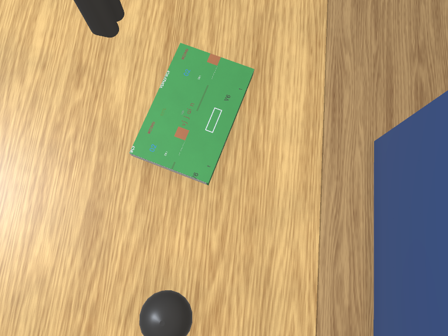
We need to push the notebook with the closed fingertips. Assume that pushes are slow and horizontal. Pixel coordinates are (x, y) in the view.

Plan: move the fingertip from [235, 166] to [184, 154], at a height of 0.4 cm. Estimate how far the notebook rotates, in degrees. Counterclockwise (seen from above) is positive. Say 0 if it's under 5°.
-26
